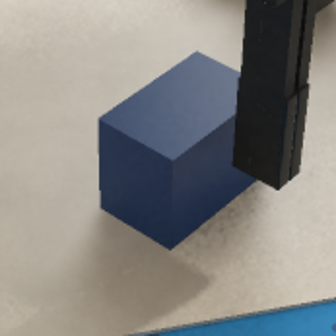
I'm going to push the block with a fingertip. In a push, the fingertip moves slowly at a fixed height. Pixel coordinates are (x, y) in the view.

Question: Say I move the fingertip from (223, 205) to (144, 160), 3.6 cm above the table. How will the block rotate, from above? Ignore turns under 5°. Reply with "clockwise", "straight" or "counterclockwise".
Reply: clockwise
